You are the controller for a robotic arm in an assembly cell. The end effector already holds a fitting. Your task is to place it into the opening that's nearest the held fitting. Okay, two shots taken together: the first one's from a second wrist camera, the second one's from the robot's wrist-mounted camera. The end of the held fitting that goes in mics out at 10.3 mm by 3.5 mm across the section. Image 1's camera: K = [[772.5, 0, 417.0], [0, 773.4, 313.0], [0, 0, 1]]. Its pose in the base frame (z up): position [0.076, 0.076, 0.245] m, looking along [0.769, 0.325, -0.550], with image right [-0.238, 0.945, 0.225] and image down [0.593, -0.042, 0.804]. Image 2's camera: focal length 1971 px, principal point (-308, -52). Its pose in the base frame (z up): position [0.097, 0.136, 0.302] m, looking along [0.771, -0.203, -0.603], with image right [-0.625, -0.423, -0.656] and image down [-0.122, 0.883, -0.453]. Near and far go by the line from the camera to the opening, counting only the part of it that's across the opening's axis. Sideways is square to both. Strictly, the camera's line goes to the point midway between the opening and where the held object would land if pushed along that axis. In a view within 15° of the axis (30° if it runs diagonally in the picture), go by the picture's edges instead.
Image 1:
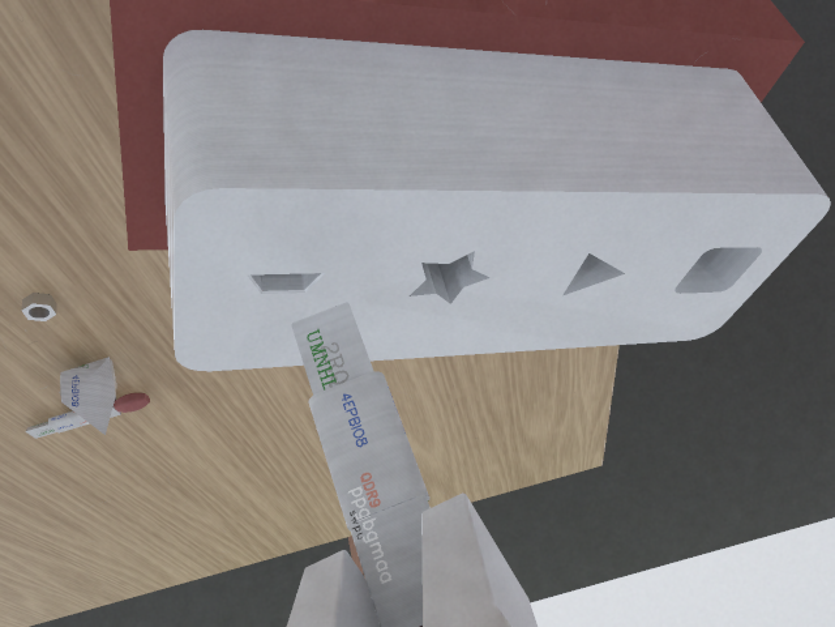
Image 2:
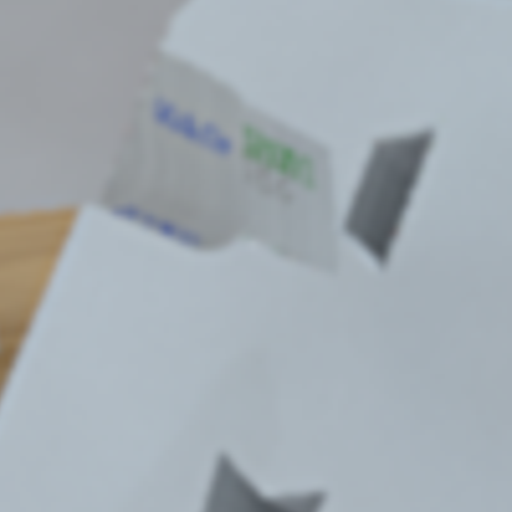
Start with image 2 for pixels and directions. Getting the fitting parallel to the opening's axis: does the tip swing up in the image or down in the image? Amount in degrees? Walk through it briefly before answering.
Tip at (315, 216)
20 mm back along its center line: (166, 143)
If it were straight, that would be at (183, 111)
The difference has a component of 35.4 px down in the image
At about 14.18 px/mm, that's 35.4 / 14.18 = 2.5 mm
Its back end leans asin(2.5 / 20) = 7° that way, so its tip points up in the image
Answer: down, 7 degrees
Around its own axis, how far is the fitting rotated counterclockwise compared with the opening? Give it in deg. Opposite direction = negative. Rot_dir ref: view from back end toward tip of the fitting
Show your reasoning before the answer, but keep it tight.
Across its tip, its midline runs from (311, 159) to (319, 275)
Matched to the opening, that would run from (333, 159) to (297, 274)
So it's rolled about 23° counterclockwise
Answer: 23
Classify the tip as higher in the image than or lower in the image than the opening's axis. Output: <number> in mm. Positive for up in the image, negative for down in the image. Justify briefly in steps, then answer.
Tip at (315, 216), opening at (381, 191)
Gap along the axis ≈ 7.4 mm
Pushed straight in, it lands at (359, 251)
Its miss has a component of 61.1 px down in the image
Scale that way ≈ 12.67 px/mm
Offset = 61.1 / 12.67 = 4.8 mm
Answer: -4.8
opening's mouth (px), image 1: (285, 283)
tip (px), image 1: (322, 316)
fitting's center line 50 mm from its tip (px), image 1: (421, 608)
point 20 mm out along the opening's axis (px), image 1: (301, 382)
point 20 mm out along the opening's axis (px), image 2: (260, 88)
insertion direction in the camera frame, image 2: [0.66, 0.45, 0.60]
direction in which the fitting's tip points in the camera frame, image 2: [0.72, 0.34, 0.61]
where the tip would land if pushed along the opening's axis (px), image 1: (315, 282)
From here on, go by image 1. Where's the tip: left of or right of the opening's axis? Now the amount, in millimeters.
right, 5.1 mm
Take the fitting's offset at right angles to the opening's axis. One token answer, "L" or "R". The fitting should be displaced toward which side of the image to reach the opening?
L
